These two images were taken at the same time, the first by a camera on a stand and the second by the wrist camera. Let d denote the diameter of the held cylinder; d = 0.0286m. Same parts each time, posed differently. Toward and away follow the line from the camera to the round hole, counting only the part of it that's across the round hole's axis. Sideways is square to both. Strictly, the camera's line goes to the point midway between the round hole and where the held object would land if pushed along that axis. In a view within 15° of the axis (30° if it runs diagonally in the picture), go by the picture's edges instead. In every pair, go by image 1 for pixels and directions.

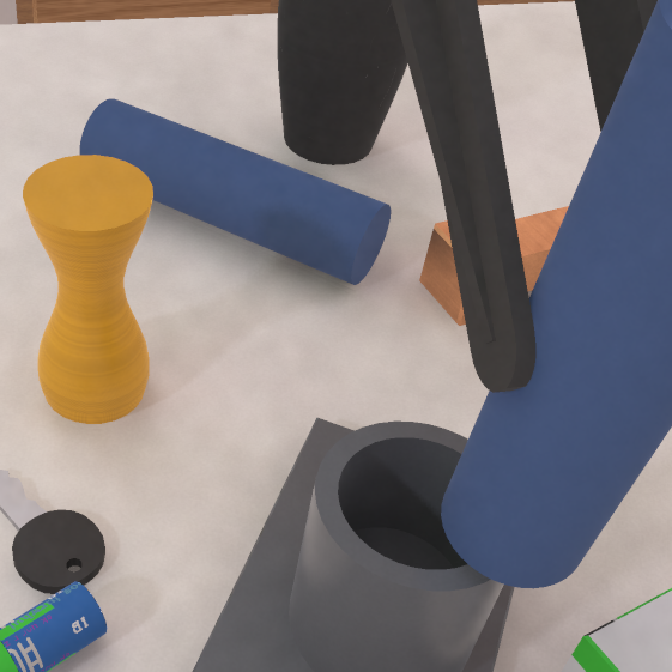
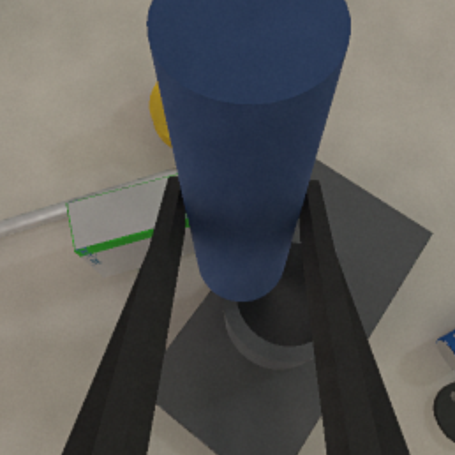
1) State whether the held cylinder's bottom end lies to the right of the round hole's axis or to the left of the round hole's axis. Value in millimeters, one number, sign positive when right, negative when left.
18.5
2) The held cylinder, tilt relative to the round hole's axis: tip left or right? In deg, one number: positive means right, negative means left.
-2
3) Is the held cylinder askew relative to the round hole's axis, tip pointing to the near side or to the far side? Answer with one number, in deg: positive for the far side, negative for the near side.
3
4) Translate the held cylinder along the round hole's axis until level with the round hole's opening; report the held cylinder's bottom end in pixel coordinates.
[509, 531]

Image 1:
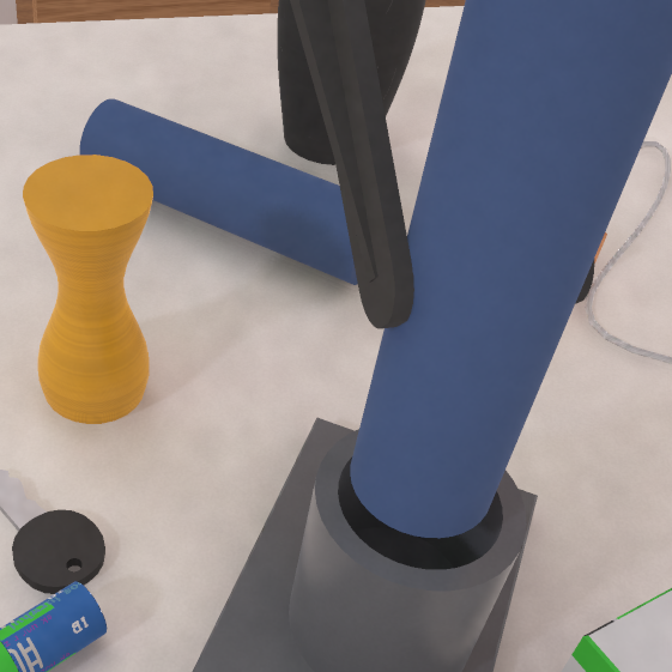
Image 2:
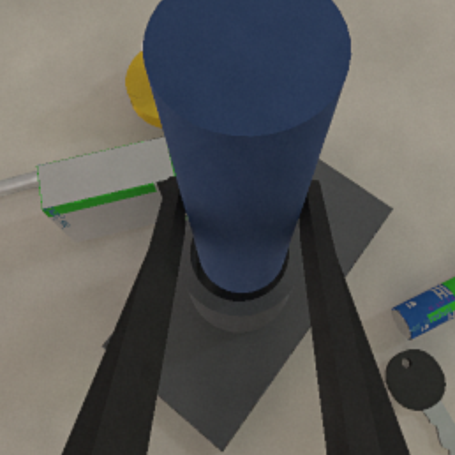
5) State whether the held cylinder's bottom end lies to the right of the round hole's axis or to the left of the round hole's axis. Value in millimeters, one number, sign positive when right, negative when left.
-1.1
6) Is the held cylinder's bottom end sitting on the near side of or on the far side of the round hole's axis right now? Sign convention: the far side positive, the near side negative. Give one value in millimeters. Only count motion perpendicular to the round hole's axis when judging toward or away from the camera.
0.2
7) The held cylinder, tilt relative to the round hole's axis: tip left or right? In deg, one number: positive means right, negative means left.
0
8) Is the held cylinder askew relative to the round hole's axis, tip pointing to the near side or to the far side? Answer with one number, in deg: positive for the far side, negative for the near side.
0
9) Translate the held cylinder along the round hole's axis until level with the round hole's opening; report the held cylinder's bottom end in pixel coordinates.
[414, 497]
